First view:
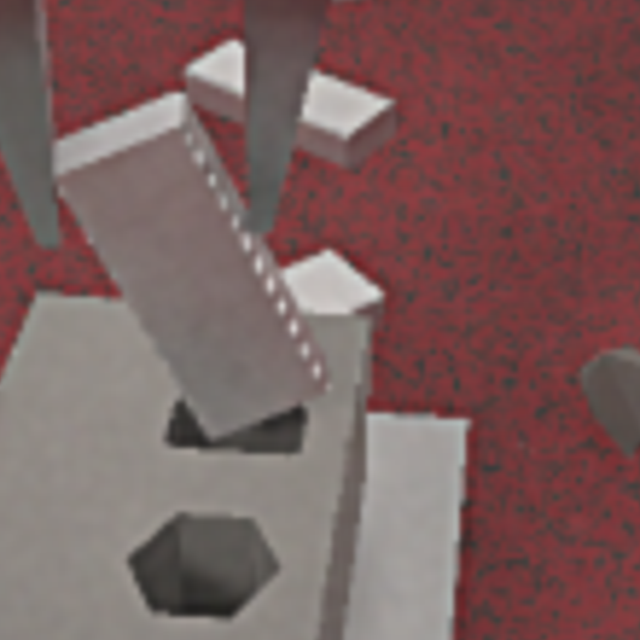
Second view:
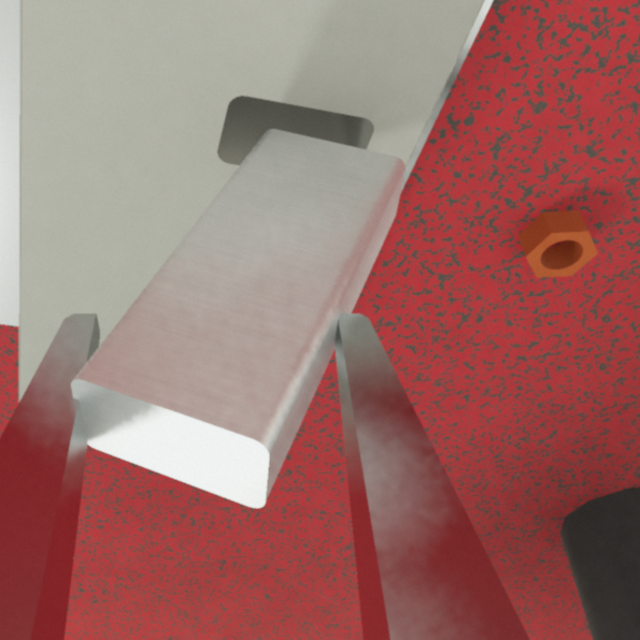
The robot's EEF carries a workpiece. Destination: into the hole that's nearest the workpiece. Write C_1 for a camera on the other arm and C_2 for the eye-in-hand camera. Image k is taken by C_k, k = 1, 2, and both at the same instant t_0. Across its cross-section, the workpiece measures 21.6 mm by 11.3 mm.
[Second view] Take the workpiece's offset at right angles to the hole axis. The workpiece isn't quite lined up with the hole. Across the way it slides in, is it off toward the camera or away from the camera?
away

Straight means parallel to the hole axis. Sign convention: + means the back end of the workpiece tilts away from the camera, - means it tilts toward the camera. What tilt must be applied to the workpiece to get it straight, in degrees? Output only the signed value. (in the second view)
+9.1

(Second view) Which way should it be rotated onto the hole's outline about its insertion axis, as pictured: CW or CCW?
CW

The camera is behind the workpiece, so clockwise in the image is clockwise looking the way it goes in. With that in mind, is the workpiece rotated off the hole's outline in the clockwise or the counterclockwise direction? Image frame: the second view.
It's rotated off in the counterclockwise direction.

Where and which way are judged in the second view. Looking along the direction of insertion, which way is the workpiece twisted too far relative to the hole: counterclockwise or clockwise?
counterclockwise

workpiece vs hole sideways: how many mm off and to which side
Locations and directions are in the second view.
5 mm, right

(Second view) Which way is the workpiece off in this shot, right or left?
It's off to the right.

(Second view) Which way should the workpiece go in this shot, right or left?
It should go left.

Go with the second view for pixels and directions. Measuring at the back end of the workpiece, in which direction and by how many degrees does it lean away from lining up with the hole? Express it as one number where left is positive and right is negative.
+21.9°

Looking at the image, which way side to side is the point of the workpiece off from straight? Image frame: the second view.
Right
